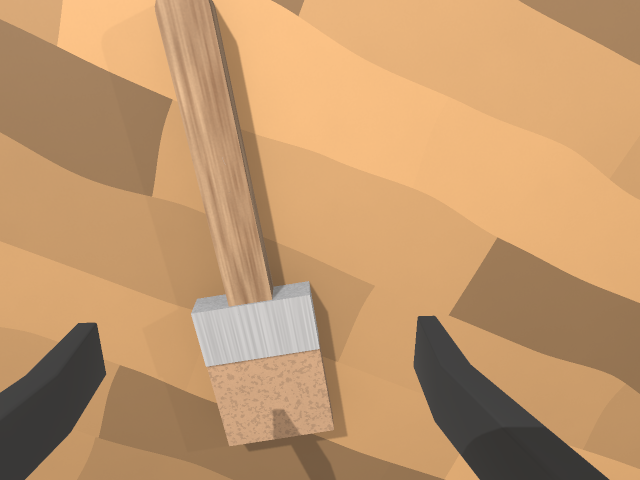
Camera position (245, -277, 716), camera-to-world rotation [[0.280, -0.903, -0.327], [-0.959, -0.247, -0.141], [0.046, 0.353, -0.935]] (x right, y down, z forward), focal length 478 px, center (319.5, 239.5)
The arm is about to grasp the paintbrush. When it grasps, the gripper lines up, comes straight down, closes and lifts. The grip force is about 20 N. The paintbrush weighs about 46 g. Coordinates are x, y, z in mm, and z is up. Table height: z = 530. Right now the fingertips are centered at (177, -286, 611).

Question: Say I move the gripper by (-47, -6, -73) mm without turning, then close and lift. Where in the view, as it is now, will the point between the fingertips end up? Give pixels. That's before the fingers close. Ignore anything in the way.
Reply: (259, 345)

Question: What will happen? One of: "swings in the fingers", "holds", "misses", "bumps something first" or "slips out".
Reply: holds

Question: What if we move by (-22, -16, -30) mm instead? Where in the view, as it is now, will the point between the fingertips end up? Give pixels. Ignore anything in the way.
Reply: (299, 362)

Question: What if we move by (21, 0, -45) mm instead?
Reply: (285, 216)
